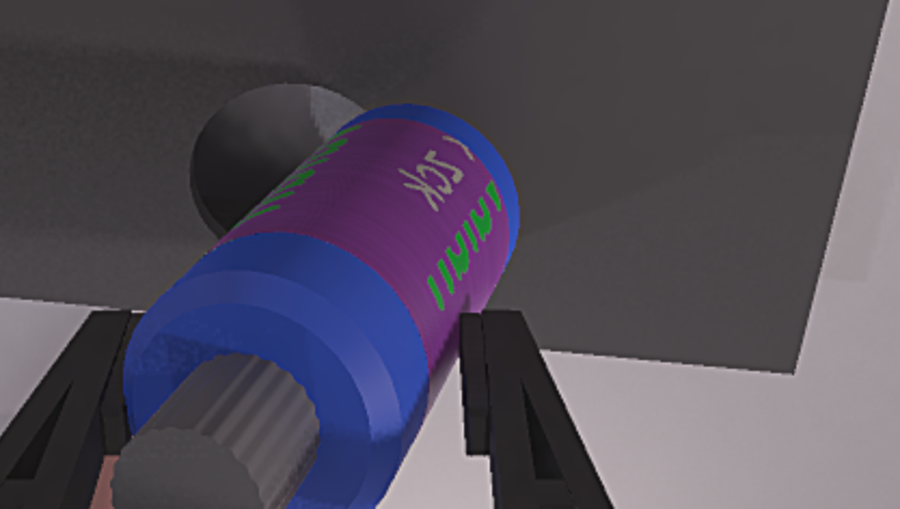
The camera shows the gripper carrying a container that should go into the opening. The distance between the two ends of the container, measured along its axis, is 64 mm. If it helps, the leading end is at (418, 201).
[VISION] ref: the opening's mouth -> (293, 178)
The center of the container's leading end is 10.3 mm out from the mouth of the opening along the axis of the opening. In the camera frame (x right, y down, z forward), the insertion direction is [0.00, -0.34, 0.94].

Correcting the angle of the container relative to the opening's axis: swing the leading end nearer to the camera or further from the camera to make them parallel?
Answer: Nearer
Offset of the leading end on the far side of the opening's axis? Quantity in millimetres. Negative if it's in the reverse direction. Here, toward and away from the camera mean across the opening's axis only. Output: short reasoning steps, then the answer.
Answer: Leading end at (418, 201), opening at (293, 178)
Gap along the axis ≈ 10.3 mm
Pushed straight in, it lands at (417, 161)
Its miss has a component of 25.3 px nearer to the camera
Scale that way ≈ 7.06 px/mm
Offset = 25.3 / 7.06 = 3.6 mm
So: -3.6
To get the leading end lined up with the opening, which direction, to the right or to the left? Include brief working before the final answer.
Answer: Leading end at (418, 201), opening at (293, 178)
Gap along the axis ≈ 10.3 mm
Pushed straight in, it lands at (417, 161)
Its miss has a component of 122.6 px to the right
Scale that way ≈ 7.89 px/mm
Offset = 122.6 / 7.89 = 15.5 mm
So: Left
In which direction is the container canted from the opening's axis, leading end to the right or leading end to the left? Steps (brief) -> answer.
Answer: Leading end at (418, 201)
50 mm back along its center line: (258, 409)
If it were straight, that would be at (425, 489)
The difference has a component of 171.4 px to the left
At about 11.85 px/mm, that's 171.4 / 11.85 = 14.5 mm
Its rear end leans asin(14.5 / 50) = 17° that way, so its leading end points to the right
So: Right
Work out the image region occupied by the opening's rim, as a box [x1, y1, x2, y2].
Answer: [189, 83, 397, 268]
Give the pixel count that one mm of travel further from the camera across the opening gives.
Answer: 7.0
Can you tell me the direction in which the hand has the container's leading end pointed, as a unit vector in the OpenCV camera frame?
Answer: [0.28, -0.21, 0.94]
